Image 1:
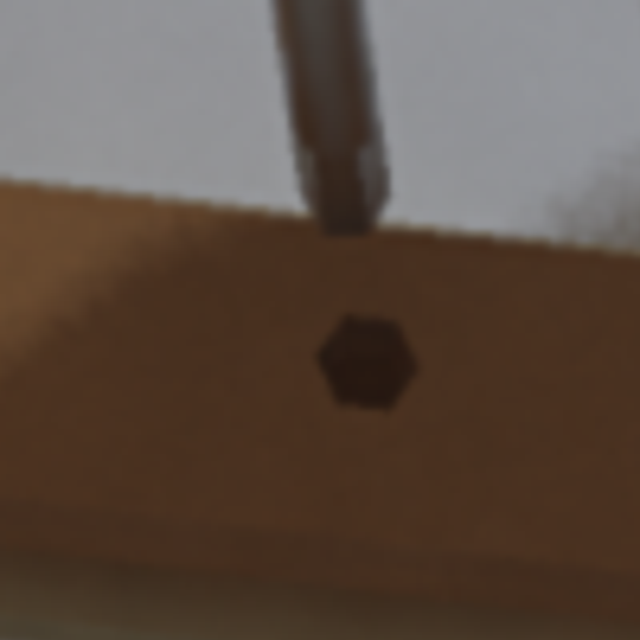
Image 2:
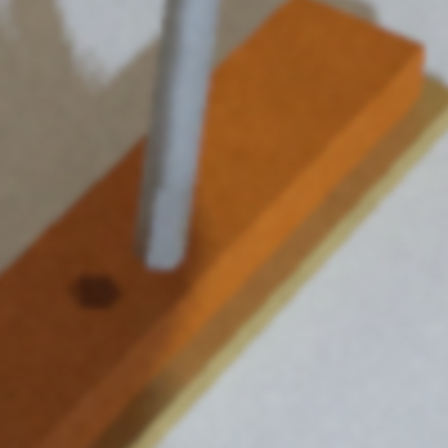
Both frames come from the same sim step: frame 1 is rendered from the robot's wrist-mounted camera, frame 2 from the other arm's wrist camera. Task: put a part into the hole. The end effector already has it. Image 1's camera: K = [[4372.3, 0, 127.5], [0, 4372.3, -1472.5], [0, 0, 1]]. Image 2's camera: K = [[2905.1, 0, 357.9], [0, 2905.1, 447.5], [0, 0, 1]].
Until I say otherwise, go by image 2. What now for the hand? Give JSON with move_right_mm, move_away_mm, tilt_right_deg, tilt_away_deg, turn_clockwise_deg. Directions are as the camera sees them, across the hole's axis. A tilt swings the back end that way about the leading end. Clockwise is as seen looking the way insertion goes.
{"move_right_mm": -6.2, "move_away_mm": 1.6, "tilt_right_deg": -4, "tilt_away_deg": -4, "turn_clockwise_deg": 7}
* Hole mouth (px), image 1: [367, 362]
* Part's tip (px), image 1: [346, 199]
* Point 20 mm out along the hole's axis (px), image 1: [380, 207]
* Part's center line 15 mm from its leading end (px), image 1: [328, 68]
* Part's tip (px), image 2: [157, 256]
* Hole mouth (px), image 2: [94, 291]
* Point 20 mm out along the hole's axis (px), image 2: [98, 138]
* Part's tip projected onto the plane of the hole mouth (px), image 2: [155, 304]
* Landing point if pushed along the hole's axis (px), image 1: [342, 249]
